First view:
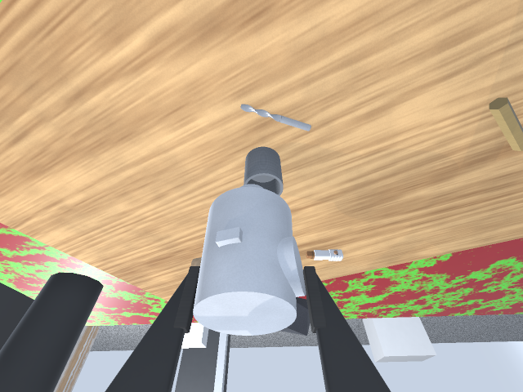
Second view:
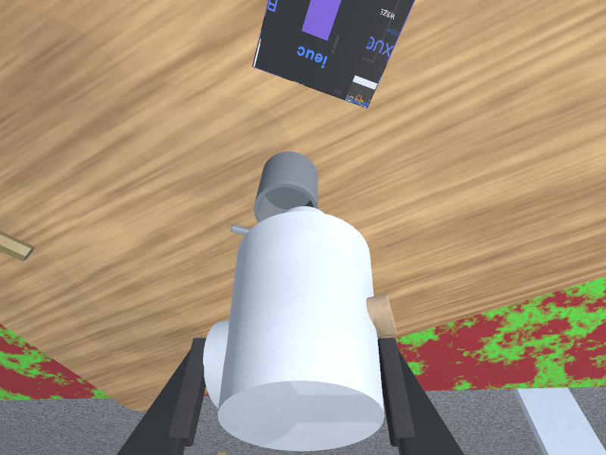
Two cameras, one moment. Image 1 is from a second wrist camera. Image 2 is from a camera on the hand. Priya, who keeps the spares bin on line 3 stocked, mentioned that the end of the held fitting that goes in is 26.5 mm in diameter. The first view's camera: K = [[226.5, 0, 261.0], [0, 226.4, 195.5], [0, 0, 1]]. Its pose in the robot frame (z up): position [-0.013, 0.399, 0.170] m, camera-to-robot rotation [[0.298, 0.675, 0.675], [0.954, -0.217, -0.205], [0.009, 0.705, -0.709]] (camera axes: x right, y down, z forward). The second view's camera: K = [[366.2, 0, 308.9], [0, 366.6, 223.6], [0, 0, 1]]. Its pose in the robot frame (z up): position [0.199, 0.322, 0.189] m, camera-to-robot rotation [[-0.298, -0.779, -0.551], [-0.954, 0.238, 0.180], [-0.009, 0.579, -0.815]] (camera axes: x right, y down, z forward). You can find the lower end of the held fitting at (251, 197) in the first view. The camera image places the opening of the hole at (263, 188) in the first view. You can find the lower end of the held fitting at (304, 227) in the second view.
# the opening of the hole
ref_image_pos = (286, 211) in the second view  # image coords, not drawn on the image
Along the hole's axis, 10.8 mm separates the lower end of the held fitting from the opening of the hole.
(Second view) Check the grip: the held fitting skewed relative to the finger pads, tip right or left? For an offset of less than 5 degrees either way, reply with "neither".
neither
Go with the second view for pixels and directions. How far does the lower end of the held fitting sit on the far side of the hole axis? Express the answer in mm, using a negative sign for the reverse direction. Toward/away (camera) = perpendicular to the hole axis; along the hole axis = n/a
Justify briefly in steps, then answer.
The second view: tip at (304, 227), hole at (286, 211)
The first view: tip at (251, 197), hole at (263, 188)
Let g be the gap along the axis, d the offset away from the second view's camera, and s the offset to the right in the second view
s ≈ 9.4 mm
In the second view it looks 6.3 mm out along the axis: 0.56 g + 0.83 d - 0.04 s = 6.3
In the first view it looks 6.1 mm out along the axis: 0.68 g - 0.73 d - 0.08 s = 6.1
Solving: g = 10.9 mm, d = 0.7 mm
So: 0.7
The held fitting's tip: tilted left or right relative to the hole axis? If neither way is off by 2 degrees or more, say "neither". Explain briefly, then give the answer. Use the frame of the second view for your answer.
Tip at (304, 227)
50 mm back along its center line: (302, 314)
If it were straight, that would be at (301, 307)
The difference has a component of 2.1 px right
At about 2.72 px/mm, that's 2.1 / 2.72 = 0.8 mm
Its rear end leans asin(0.8 / 50) = 1° that way, so its tip points left
So: neither
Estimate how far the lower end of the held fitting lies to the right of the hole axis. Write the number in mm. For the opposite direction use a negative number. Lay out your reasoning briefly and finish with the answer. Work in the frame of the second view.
Tip at (304, 227), hole at (286, 211)
Gap along the axis ≈ 10.8 mm
Pushed straight in, it lands at (304, 214)
Its miss has a component of 18.9 px right
Scale that way ≈ 2.01 px/mm
Offset = 18.9 / 2.01 = 9.4 mm
So: 9.4
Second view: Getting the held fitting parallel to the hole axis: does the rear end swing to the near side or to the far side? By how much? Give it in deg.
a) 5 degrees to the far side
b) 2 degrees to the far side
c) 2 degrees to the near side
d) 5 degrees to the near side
d
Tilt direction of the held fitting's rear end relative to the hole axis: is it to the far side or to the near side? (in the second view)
far side
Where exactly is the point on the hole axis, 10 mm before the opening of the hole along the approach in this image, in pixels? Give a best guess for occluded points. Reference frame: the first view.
(263, 197)
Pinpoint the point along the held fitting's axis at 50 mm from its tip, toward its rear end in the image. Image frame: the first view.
(248, 251)
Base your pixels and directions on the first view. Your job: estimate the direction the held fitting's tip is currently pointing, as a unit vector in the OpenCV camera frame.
[0.00, -0.64, 0.76]
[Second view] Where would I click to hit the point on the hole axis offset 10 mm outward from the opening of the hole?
(284, 223)
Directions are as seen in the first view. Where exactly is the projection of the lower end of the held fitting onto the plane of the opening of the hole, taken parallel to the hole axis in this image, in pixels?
(251, 187)
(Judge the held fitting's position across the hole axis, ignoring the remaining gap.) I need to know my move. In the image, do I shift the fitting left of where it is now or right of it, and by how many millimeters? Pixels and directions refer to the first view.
Right of it, 9.3 mm
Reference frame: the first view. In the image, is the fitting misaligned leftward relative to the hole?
Yes
